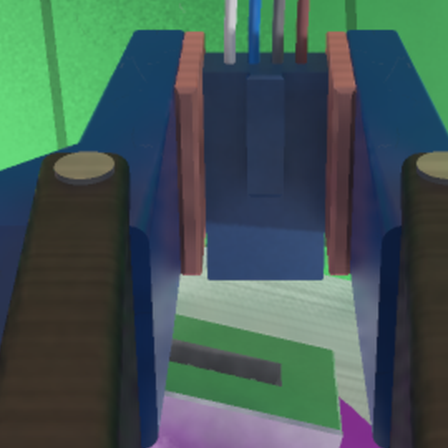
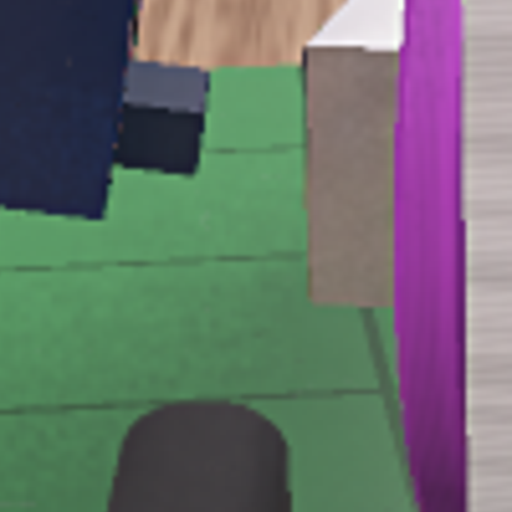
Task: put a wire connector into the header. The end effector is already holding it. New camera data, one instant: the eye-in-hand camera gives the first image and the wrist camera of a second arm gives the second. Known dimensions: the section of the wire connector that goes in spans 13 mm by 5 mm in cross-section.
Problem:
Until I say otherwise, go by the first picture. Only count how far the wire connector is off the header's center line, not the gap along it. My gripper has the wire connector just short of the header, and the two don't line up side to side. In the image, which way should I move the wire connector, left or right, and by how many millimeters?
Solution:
Left, 2 mm

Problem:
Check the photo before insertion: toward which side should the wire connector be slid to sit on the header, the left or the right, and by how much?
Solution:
The left, 2 mm

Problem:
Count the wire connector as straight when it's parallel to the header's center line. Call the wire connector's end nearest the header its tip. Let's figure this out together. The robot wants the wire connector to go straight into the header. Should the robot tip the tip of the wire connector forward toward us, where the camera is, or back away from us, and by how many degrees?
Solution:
Forward toward us, 11 degrees.

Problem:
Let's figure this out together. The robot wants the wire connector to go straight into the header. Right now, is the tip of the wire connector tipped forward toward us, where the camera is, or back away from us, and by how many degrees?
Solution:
Back away from us, 11 degrees.

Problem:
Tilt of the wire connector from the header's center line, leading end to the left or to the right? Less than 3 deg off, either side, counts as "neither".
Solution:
Right

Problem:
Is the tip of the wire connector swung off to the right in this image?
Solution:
Yes.

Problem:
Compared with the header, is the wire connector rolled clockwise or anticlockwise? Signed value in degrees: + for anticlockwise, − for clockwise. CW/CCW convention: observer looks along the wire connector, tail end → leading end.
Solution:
+2
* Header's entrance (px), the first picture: (225, 362)
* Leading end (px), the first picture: (265, 269)
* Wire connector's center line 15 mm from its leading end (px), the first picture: (265, 151)
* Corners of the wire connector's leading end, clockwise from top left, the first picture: (209, 257), (321, 257), (323, 281), (207, 281)
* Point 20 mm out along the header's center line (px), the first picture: (266, 203)
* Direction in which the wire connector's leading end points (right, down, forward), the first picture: [0.00, 0.92, 0.40]
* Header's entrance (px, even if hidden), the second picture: (345, 121)
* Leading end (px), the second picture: (204, 121)
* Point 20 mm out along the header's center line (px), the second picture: (96, 110)
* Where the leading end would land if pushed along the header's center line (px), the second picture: (351, 128)
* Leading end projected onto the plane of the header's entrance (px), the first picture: (241, 361)

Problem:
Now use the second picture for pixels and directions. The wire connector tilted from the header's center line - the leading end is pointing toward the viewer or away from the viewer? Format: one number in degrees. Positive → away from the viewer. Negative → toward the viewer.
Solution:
+16

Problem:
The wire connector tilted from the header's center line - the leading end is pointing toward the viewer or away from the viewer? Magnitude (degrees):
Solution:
16 deg away

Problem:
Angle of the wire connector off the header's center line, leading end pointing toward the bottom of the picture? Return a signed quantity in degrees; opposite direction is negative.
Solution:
+5

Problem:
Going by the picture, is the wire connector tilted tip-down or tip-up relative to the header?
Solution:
tip-down
